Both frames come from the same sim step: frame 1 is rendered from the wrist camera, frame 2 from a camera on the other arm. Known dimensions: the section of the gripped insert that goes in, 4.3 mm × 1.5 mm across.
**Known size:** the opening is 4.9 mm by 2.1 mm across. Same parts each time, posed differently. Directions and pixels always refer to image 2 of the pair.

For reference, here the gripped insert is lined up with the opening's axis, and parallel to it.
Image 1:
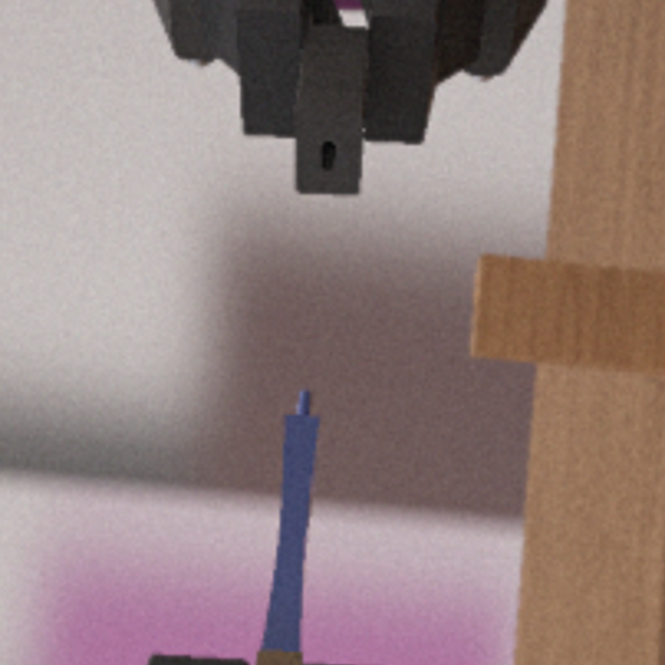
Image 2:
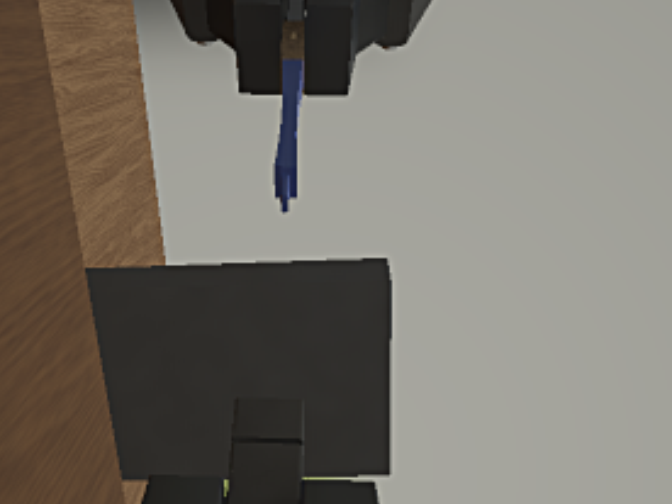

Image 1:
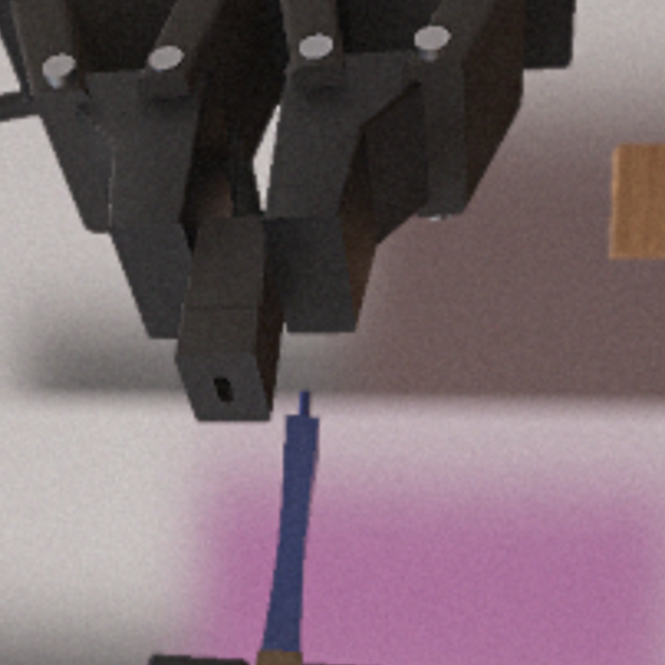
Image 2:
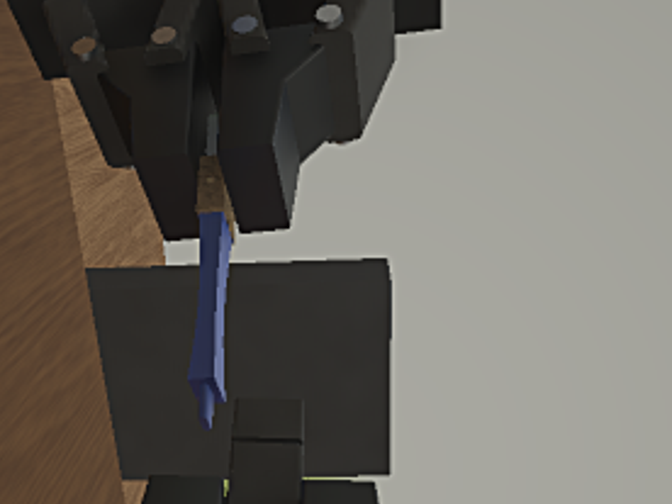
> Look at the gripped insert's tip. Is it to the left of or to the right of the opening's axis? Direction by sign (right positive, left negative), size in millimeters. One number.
-10
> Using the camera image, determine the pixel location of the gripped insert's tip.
(204, 423)
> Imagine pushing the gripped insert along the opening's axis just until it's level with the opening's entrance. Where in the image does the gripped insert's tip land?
(204, 428)
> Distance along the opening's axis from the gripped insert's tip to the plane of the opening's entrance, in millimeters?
1 mm

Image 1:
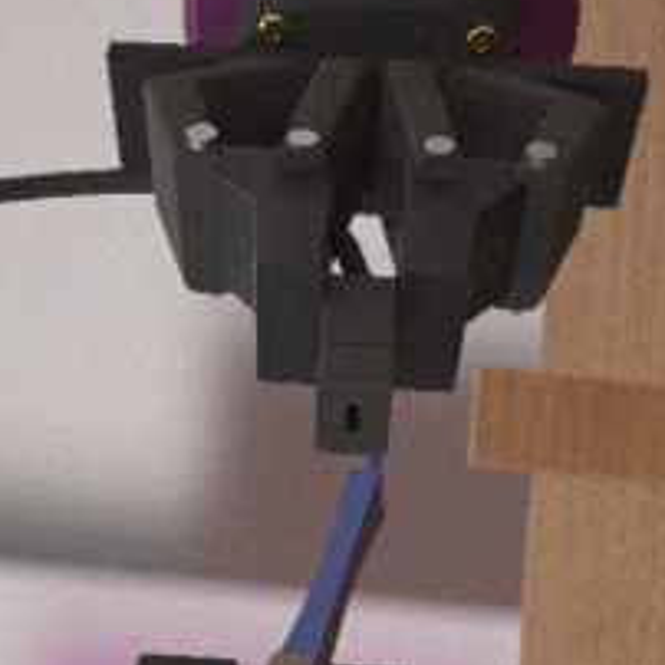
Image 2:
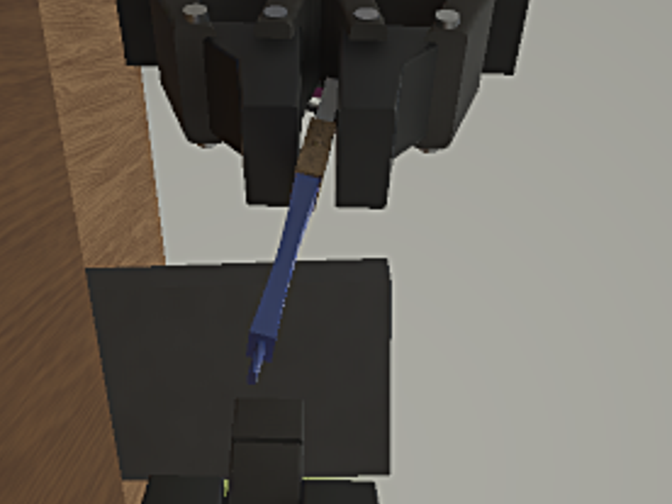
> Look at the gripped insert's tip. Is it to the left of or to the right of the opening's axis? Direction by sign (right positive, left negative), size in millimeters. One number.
-3
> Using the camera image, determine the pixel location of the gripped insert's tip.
(251, 378)
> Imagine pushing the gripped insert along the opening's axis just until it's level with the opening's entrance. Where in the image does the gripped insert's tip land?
(248, 423)
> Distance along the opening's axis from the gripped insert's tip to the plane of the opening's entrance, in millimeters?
9 mm

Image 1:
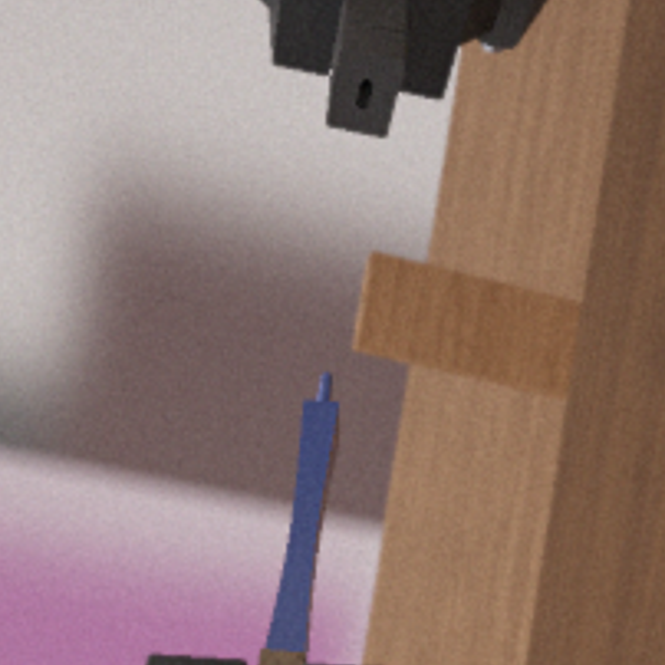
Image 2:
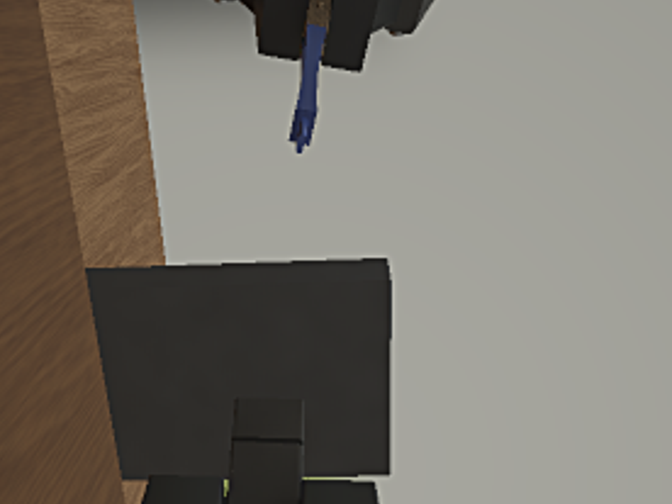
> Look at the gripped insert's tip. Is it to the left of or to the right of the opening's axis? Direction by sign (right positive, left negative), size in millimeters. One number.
2
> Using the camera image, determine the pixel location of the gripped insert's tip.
(300, 144)
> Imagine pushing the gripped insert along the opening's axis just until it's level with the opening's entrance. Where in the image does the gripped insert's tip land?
(287, 416)
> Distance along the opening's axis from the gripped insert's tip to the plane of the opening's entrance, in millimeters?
65 mm

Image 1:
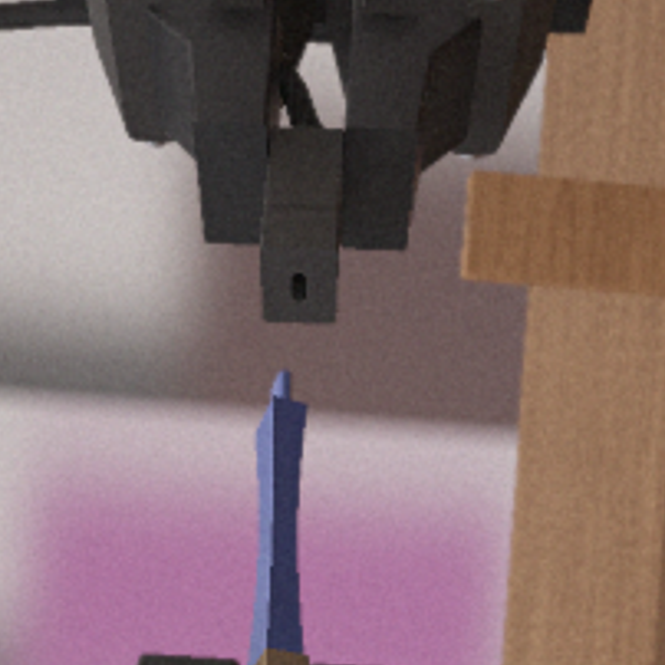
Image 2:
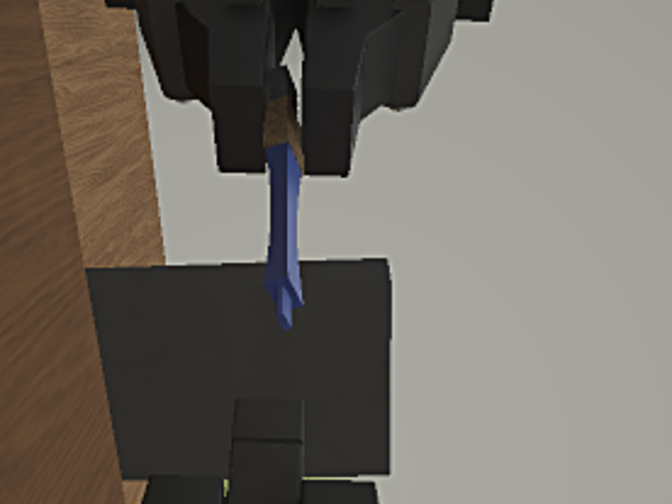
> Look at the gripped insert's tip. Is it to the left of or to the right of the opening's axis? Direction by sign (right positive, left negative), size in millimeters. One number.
1
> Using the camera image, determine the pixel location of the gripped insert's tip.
(283, 321)
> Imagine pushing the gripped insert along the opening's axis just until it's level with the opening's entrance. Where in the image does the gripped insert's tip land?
(278, 414)
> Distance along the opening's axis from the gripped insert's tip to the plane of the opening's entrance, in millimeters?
19 mm

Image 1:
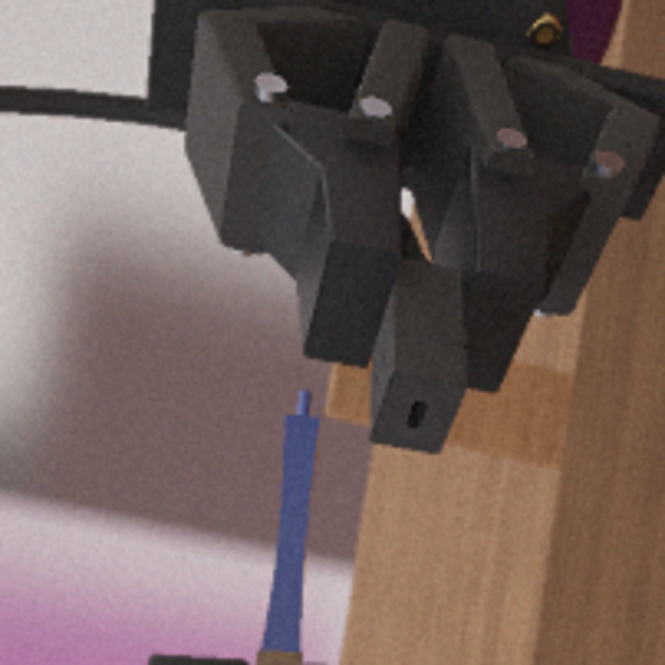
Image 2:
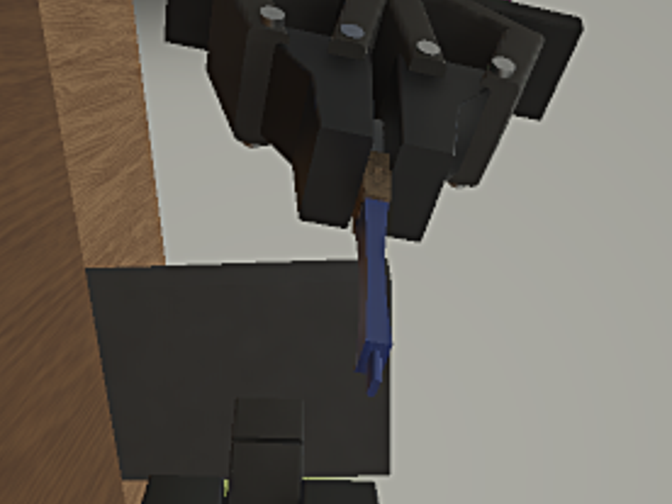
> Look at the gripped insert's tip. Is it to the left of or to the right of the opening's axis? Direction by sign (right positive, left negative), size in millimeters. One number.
15
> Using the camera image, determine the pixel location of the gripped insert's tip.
(373, 388)
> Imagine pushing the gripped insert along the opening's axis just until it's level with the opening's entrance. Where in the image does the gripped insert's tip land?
(374, 414)
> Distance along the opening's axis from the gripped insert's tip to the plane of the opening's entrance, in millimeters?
5 mm
